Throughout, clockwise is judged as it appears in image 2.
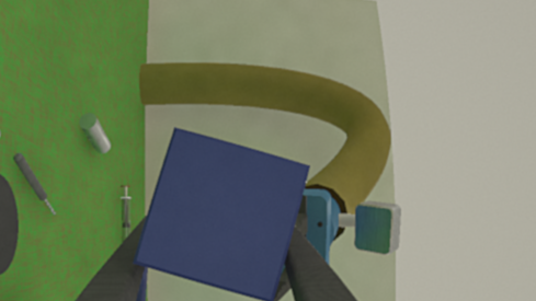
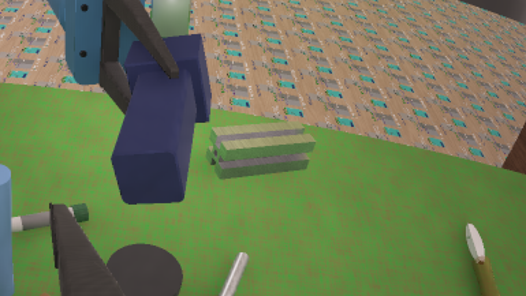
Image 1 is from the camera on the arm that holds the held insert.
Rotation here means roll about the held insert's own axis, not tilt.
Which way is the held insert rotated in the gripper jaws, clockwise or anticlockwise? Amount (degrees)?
17° anticlockwise
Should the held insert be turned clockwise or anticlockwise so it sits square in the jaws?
clockwise
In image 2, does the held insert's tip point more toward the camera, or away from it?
toward
